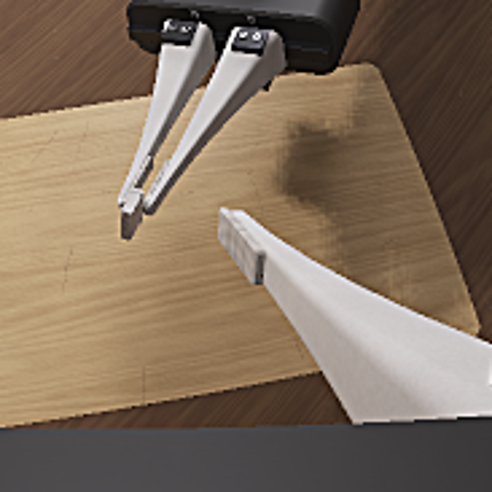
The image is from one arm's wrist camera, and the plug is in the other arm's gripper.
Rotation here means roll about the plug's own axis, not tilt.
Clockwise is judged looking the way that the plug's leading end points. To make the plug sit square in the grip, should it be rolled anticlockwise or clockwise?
Clockwise
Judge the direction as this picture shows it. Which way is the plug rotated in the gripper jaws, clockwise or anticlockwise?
Clockwise
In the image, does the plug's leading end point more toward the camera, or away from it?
Toward
